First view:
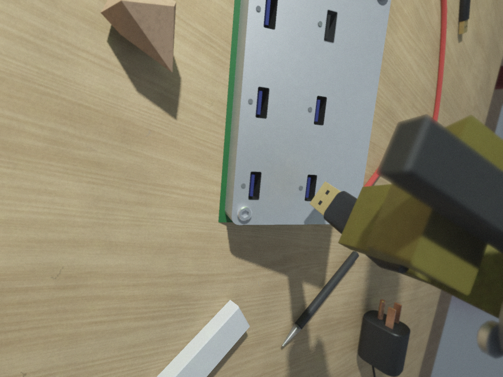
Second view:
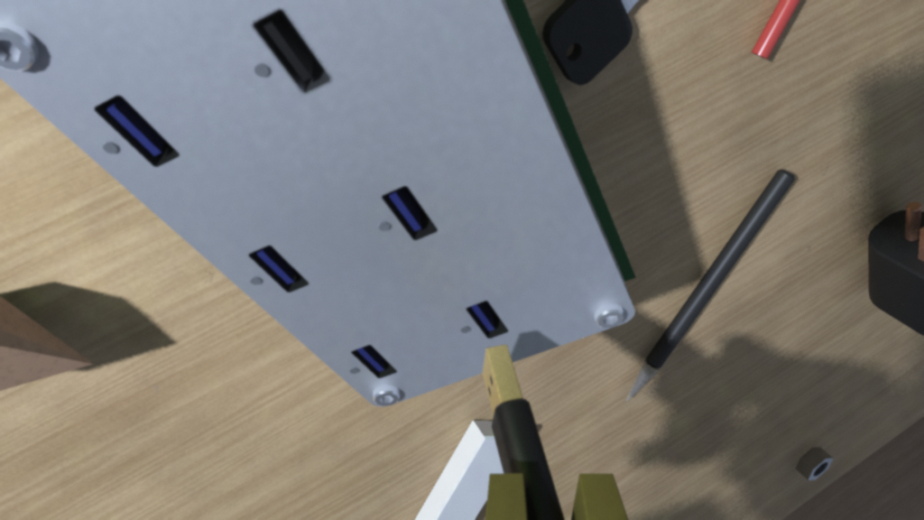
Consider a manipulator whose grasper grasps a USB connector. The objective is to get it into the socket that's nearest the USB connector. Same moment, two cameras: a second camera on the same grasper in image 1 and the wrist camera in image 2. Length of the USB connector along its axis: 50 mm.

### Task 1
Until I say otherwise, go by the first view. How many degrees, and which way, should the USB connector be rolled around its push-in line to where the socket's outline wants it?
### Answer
25° counterclockwise.

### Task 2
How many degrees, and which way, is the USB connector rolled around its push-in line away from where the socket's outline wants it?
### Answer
25° clockwise.

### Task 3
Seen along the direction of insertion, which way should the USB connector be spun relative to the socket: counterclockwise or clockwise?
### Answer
It should be spun counterclockwise.

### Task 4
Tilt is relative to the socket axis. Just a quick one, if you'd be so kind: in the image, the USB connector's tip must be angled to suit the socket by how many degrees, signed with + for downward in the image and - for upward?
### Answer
+11°

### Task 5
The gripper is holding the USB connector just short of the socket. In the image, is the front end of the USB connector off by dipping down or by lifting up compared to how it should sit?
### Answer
up

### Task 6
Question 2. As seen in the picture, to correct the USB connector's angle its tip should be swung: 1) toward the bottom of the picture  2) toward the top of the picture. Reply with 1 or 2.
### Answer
1

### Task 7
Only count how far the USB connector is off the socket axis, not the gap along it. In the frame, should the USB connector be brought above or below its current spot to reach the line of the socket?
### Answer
Above

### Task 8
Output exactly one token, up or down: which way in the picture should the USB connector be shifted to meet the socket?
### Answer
up

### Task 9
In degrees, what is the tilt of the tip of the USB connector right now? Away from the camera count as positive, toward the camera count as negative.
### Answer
-5°

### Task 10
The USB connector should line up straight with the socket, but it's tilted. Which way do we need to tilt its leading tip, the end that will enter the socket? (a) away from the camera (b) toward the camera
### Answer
a
